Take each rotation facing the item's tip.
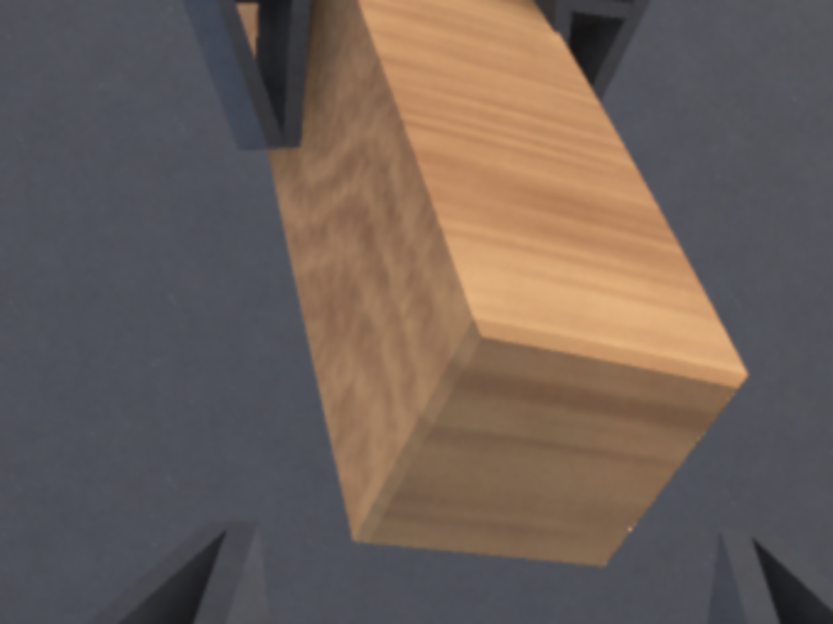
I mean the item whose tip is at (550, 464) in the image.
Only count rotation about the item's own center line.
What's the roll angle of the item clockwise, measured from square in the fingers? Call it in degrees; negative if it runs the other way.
9
